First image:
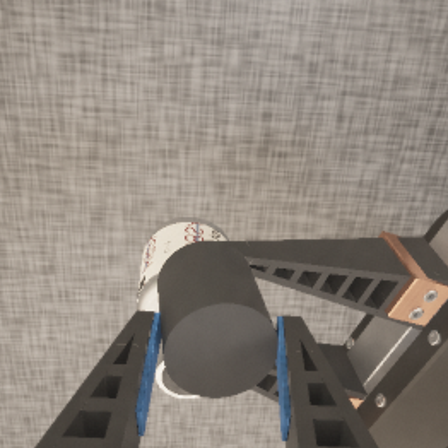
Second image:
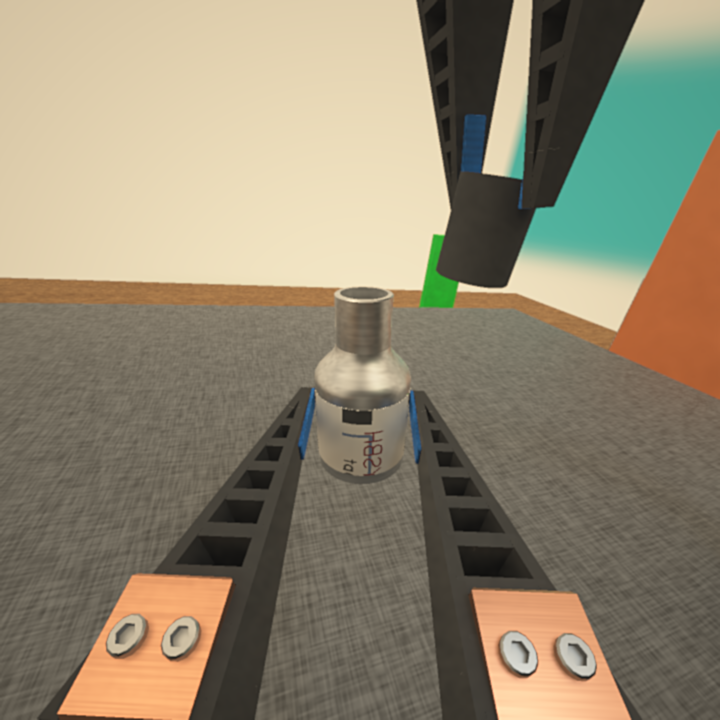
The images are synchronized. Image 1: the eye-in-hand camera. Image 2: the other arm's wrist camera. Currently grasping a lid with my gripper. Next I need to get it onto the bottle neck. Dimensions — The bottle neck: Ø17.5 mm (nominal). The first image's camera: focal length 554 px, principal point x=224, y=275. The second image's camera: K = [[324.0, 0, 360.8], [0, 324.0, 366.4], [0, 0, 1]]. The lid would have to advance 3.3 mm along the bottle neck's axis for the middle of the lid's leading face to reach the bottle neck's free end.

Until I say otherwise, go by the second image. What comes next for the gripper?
Swing the lid's rear end 7.9° to the left, pivoting on its leading end. Shift the lid 31.4 mm to the left and 13.6 mm nearer to the camera. Then push it straight on.
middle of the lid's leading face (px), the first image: x=205, y=283
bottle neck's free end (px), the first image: x=187, y=377
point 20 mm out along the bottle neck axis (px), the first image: x=187, y=437
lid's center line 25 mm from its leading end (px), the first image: x=220, y=346
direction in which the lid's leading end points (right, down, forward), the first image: [-0.15, -0.48, 0.86]
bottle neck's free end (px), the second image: x=364, y=292
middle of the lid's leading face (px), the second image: x=470, y=277
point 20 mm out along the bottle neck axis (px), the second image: x=365, y=218
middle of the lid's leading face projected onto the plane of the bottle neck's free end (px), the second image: x=468, y=288
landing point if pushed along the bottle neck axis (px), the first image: x=204, y=274
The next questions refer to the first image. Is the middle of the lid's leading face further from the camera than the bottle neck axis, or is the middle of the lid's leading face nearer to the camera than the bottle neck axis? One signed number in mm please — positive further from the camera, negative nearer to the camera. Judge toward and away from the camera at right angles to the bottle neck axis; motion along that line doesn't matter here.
-33.9
